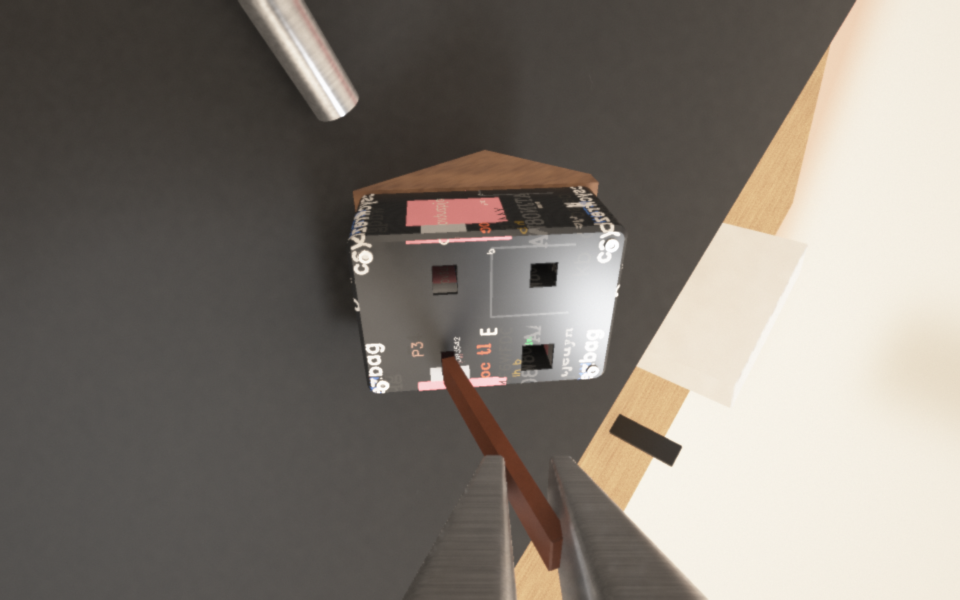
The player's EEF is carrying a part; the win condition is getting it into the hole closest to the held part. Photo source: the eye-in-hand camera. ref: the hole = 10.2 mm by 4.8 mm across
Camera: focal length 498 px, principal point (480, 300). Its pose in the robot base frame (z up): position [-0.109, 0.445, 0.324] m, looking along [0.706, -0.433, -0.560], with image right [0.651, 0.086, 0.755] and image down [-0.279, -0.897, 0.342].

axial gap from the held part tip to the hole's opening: 4 mm
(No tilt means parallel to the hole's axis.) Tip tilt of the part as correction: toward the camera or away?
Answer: As correction, the tip should be tilted 4° toward the camera.
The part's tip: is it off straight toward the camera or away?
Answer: Away, by 4°.
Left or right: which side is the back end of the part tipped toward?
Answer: Right
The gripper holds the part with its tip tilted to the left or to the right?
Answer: The tip is tilted to the left.
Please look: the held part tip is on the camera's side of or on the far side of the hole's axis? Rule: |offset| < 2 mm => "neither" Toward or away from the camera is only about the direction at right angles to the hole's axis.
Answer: neither
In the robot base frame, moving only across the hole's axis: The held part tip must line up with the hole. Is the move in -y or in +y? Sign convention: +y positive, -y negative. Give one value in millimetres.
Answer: -1
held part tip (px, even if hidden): (448, 369)
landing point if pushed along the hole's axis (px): (447, 361)
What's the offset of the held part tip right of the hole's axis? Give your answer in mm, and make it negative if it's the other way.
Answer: 0
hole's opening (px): (448, 363)
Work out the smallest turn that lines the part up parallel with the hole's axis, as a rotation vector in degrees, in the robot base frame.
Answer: [5, -15, 3]
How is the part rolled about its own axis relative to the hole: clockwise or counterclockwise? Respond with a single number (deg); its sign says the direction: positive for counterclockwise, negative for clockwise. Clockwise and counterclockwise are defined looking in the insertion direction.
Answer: 0
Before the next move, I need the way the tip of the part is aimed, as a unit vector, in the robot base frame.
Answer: [0.46, -0.02, -0.89]
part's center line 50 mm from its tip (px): (514, 479)
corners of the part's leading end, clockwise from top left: (442, 359), (452, 357), (453, 379), (444, 381)
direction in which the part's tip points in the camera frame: [-0.37, -0.42, 0.83]
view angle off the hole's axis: 39°
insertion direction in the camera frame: [-0.10, -0.52, 0.85]
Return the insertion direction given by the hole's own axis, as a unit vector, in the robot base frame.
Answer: [0.68, 0.09, -0.73]
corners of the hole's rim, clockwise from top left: (440, 351), (455, 350), (456, 374), (441, 375)
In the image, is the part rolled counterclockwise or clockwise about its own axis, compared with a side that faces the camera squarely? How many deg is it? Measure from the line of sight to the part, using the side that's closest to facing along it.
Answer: clockwise, 22°
